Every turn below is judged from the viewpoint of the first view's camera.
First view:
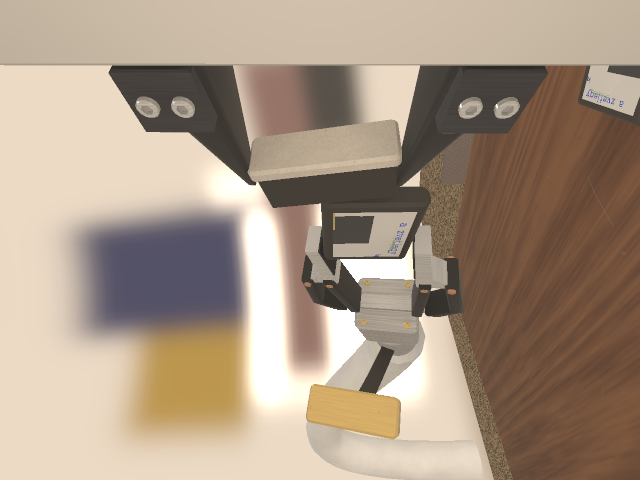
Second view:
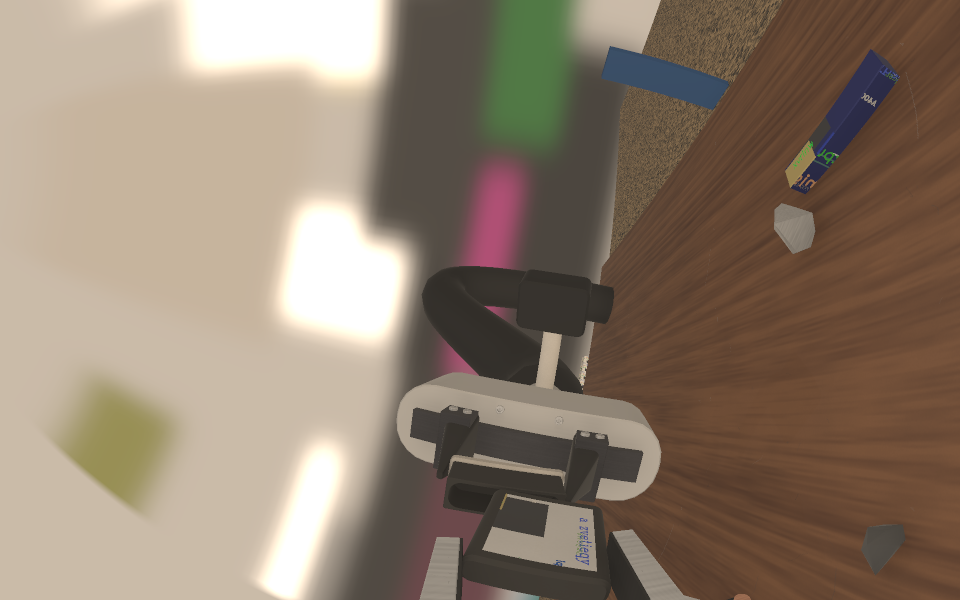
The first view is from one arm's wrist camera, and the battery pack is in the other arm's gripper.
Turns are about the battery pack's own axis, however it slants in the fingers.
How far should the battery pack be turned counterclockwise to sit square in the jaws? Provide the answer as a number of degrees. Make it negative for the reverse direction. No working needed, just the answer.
-8
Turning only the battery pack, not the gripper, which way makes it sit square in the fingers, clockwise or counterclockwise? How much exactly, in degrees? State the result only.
8 degrees clockwise
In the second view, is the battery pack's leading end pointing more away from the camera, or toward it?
away
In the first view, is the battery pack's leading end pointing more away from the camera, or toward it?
toward
